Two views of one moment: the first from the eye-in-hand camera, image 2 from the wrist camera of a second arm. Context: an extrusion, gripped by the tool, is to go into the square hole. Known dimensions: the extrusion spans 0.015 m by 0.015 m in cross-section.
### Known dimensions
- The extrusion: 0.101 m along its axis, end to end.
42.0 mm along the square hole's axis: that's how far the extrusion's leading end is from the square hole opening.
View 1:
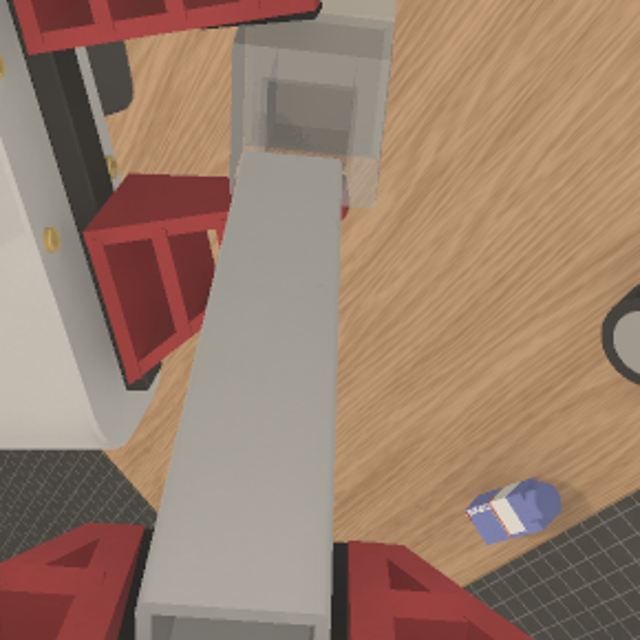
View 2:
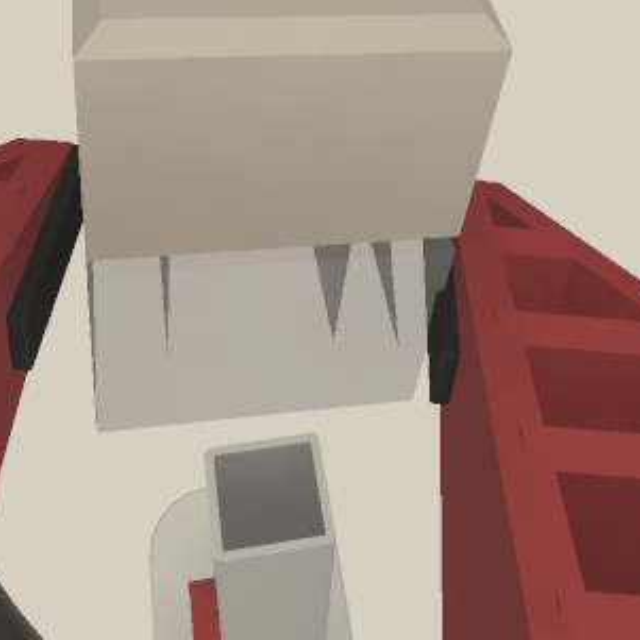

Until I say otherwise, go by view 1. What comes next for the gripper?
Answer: Swing the extrusion's rear end 5 degrees further from the camera, pivoting on its leading end. Shift the extrusion 6 mm further from the camera. Then push it straight in.
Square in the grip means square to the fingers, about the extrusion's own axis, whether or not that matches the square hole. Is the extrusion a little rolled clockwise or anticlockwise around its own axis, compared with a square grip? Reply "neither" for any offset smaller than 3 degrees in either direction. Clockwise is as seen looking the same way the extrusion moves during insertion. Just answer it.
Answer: neither
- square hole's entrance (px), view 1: (306, 130)
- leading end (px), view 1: (289, 203)
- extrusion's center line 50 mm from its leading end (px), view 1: (269, 364)
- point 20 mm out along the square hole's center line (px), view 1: (297, 176)
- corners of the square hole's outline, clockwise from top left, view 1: (267, 83), (352, 93), (344, 174), (263, 165)
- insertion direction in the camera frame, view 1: [0.06, -0.66, 0.75]
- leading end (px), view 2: (268, 494)
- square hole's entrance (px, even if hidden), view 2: (241, 290)
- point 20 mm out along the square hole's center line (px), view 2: (231, 404)
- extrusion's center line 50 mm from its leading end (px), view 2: (269, 636)
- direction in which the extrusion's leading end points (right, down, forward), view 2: [0.06, -0.70, -0.72]
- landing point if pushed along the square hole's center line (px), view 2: (298, 282)
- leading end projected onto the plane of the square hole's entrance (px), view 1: (311, 99)
